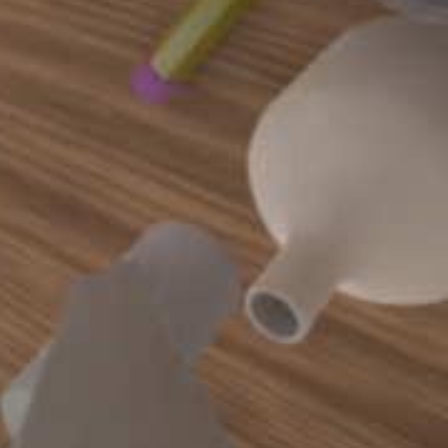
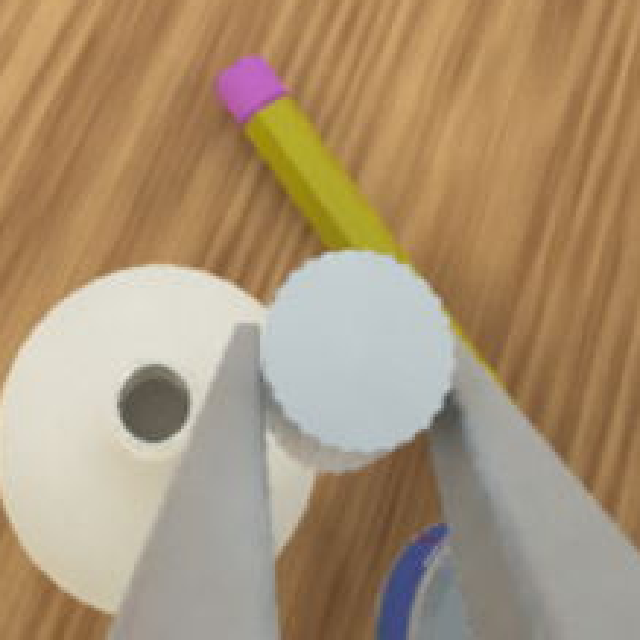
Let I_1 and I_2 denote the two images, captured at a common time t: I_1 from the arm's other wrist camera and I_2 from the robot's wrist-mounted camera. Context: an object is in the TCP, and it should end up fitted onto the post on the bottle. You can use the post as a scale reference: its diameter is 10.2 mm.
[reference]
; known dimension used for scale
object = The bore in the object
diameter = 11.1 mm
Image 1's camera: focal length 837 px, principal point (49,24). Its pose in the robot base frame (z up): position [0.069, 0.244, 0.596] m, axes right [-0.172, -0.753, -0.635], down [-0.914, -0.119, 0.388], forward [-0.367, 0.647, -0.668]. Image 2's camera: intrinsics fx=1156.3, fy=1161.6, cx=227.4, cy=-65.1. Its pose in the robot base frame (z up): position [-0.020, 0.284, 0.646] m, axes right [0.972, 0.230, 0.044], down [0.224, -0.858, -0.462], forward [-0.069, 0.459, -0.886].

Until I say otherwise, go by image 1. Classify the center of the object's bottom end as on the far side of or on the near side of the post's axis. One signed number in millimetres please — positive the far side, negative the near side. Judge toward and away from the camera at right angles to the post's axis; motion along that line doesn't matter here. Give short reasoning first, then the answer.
Leading end at (191,265), post at (274,315)
Gap along the axis ≈ 13.9 mm
Pushed straight on, it lands at (240,211)
Its miss has a component of 57.3 px to the near side
Scale that way ≈ 4.41 px/mm
Offset = 57.3 / 4.41 = 13.0 mm
=> -13.0
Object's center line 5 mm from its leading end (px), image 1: (173,289)
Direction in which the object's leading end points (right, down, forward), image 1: [0.61, -0.44, 0.66]
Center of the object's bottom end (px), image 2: (331,391)
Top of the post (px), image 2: (154,403)
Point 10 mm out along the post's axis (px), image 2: (153,393)
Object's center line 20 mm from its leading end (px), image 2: (346,366)
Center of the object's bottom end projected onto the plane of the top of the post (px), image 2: (316,405)
